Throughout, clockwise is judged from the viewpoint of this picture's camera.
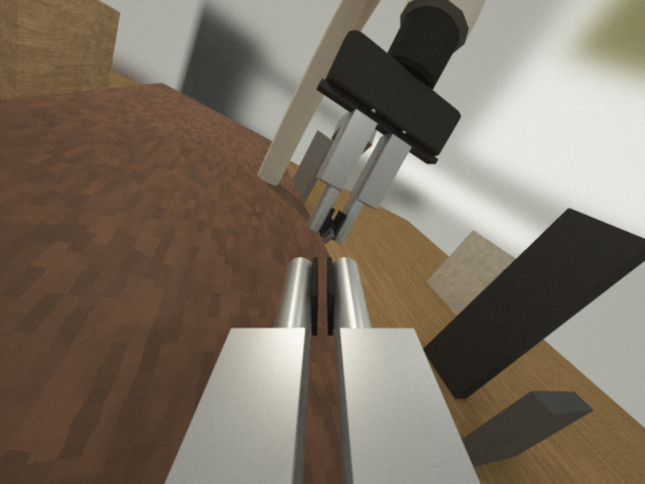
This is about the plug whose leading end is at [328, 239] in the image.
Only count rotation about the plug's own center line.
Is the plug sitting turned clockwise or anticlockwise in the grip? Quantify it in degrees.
Clockwise, 16°
